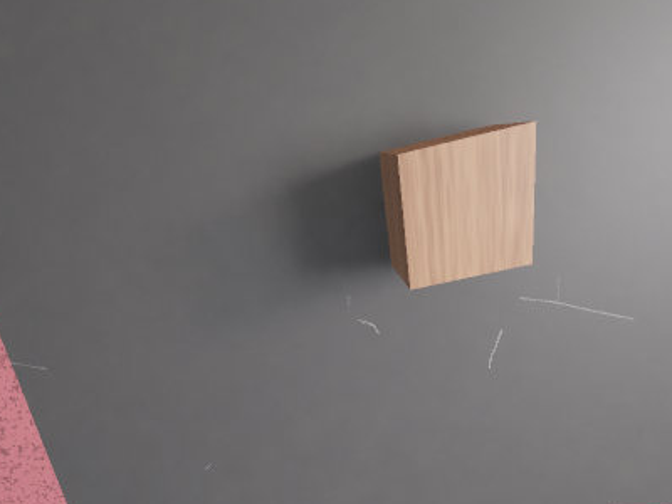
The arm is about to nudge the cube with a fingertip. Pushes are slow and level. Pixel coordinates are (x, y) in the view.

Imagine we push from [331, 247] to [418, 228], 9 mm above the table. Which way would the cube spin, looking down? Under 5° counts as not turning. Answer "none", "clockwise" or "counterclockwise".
counterclockwise
